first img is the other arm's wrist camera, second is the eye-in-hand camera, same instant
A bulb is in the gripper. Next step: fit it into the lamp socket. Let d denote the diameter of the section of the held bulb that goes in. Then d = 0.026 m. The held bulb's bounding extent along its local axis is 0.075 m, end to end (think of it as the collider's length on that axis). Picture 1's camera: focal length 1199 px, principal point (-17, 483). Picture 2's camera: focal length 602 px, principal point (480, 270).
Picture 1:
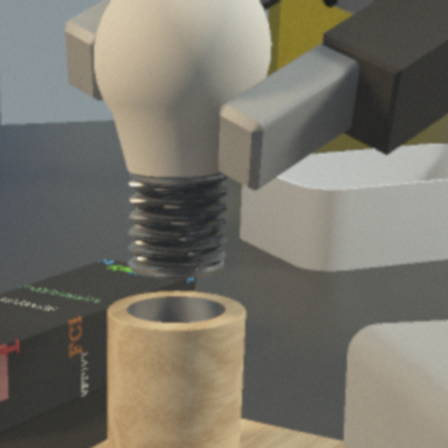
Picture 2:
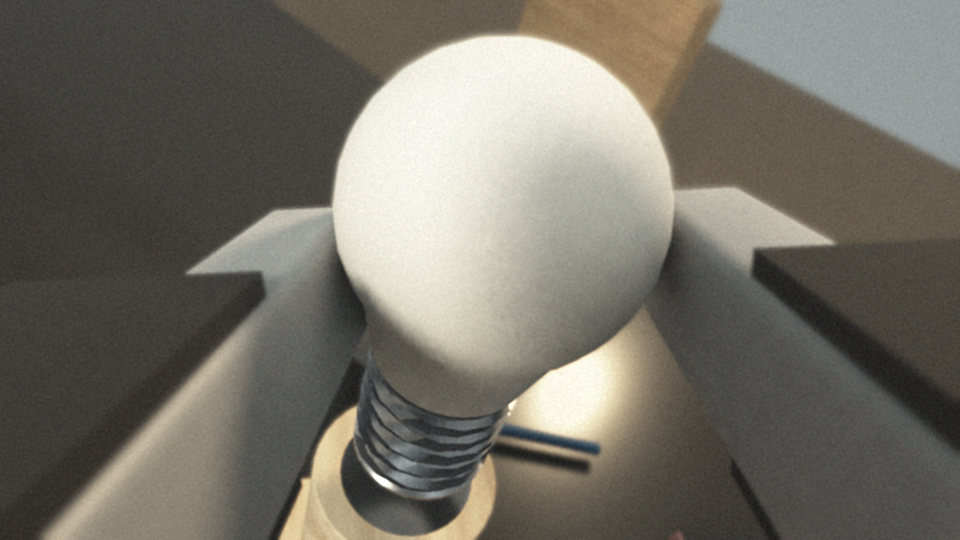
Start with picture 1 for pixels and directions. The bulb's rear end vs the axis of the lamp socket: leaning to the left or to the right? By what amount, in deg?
0°
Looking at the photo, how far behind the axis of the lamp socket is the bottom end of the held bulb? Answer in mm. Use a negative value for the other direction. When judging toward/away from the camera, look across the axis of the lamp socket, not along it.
+0.1
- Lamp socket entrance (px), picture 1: (175, 309)
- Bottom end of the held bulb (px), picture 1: (176, 267)
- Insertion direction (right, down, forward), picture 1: [0.04, 0.91, 0.41]
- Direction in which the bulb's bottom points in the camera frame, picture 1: [0.04, 0.91, 0.41]
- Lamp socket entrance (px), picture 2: (407, 470)
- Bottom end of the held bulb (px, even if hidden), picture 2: (420, 438)
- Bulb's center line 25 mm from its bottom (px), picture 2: (451, 352)
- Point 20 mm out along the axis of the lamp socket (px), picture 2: (428, 411)
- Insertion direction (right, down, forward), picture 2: [-0.26, 0.74, 0.62]
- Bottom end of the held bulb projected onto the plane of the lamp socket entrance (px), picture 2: (408, 470)
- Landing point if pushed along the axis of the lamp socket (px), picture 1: (175, 309)
